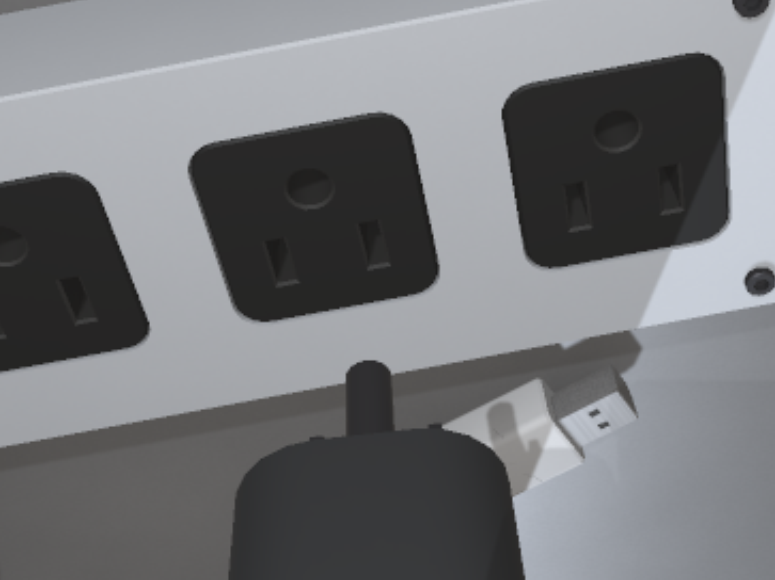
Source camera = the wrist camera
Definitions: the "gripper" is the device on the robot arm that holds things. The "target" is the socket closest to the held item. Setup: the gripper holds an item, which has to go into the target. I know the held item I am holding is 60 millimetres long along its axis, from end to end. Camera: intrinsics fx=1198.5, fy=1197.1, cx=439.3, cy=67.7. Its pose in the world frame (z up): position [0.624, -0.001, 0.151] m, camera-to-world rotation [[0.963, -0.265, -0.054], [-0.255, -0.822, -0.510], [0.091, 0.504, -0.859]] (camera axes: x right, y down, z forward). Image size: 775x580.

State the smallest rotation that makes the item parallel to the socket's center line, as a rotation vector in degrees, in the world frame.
[1, 1, 0]

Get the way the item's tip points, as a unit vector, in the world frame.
[0.01, -0.02, -1.00]

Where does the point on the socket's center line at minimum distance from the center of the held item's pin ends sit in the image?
[320, 425]

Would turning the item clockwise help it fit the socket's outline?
No.

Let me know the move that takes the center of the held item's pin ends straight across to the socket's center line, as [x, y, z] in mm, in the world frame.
[-5.8, 0.4, 0.0]

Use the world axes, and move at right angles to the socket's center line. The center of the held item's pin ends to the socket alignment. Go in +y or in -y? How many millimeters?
0 mm

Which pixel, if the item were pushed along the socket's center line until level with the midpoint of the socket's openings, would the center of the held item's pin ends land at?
[362, 215]

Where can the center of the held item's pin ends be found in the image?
[373, 414]

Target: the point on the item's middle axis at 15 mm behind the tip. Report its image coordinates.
[378, 530]

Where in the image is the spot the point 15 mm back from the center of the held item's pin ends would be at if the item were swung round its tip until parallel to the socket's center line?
[380, 531]

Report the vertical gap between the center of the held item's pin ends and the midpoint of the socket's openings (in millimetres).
35

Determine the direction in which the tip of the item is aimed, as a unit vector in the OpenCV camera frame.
[-0.08, -0.49, 0.87]

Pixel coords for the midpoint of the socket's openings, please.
[319, 224]

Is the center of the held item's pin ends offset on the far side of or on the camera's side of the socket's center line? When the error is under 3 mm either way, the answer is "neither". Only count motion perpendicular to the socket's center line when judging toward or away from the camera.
neither

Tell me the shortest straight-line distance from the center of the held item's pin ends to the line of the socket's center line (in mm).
6

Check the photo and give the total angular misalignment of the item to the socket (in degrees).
1
